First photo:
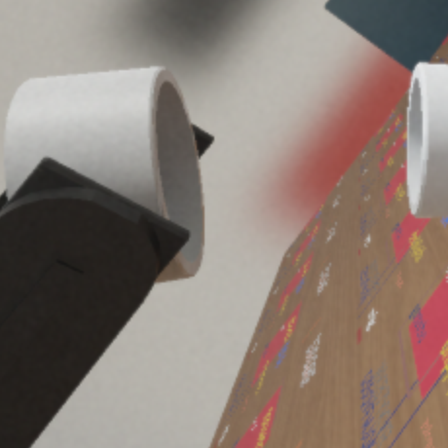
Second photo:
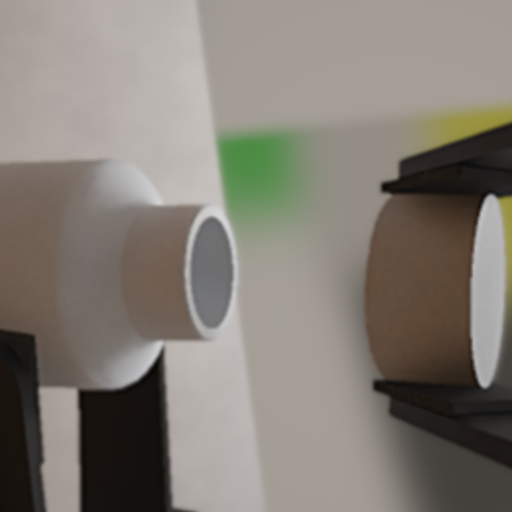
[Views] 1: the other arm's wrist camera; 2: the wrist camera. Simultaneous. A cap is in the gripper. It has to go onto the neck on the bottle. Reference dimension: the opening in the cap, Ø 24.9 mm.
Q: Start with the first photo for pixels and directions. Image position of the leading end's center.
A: [181, 171]
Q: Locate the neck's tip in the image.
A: [414, 140]
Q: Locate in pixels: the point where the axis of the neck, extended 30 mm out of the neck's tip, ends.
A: [194, 135]
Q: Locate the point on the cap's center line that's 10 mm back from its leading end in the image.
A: [98, 182]
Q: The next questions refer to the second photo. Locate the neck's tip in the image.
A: [213, 272]
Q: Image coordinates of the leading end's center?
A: [394, 286]
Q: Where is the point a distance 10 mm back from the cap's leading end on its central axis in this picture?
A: [457, 289]
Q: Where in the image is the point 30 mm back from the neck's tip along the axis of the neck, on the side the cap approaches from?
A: [390, 270]
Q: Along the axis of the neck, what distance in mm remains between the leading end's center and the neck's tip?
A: 31 mm
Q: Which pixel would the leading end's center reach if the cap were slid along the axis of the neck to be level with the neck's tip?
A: [203, 287]
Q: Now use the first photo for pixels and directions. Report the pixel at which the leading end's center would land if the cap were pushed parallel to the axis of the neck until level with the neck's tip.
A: [414, 173]
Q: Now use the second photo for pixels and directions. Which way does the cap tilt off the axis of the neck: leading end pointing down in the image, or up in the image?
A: Up
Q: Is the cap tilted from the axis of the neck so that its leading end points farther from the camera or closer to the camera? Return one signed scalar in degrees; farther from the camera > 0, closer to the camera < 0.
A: 9
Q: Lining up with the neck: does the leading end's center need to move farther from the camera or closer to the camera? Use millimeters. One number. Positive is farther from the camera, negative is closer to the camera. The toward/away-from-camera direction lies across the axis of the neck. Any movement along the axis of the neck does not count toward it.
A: 4
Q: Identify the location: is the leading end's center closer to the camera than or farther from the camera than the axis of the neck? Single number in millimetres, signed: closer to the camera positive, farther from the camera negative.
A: 4
